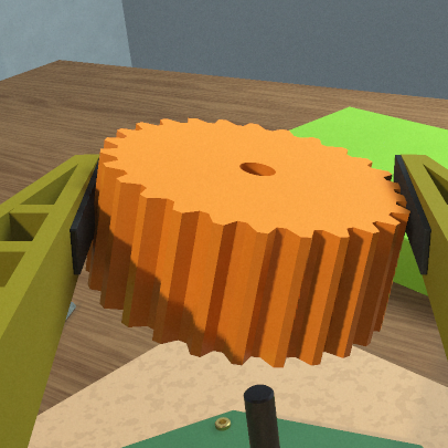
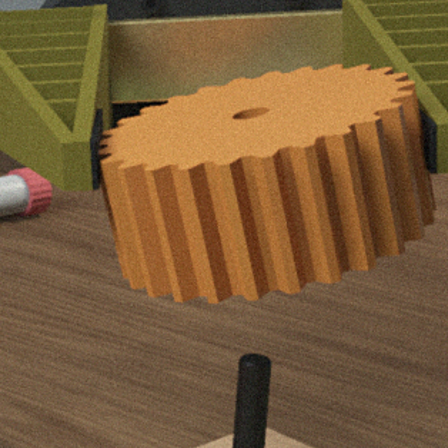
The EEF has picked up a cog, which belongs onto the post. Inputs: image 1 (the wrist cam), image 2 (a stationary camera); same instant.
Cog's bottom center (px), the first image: (236, 282)
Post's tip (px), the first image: (258, 392)
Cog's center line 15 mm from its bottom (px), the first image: (250, 205)
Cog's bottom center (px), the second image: (276, 236)
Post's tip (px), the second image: (255, 358)
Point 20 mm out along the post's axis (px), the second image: (264, 248)
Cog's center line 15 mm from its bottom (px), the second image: (258, 152)
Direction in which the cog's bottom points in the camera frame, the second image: [0.22, 0.93, 0.29]
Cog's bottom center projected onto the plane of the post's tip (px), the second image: (266, 362)
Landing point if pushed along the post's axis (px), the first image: (249, 388)

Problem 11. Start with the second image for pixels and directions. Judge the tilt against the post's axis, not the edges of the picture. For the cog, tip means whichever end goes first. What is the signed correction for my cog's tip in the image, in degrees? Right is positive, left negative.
-15.5°

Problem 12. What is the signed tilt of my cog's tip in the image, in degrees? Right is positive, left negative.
15.5°

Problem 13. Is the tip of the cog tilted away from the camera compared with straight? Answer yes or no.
yes

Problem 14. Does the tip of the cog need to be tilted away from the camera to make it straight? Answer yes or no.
no

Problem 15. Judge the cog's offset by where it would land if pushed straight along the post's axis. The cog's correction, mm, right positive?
-1.9 mm

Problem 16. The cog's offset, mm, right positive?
1.9 mm

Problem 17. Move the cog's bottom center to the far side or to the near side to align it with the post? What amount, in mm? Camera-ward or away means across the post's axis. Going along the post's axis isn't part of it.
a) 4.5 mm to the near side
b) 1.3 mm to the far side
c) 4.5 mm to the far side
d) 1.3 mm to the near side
b

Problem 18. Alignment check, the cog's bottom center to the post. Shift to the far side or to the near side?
Far side
